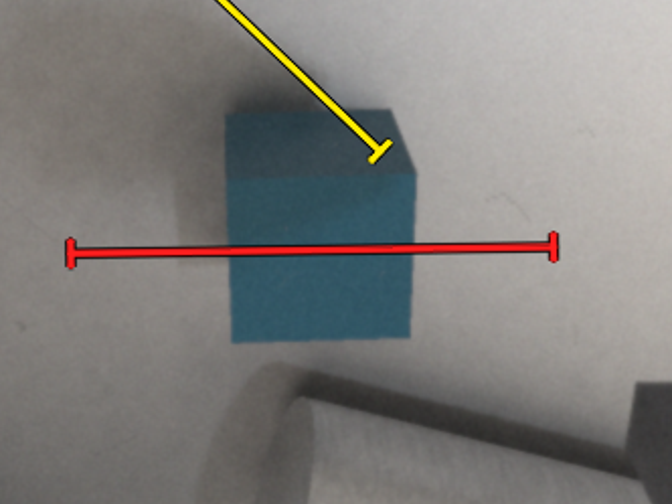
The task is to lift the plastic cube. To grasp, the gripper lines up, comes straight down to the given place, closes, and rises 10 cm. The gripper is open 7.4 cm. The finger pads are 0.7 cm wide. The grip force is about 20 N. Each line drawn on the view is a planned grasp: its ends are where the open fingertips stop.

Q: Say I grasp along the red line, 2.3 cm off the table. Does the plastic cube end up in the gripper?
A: Yes.
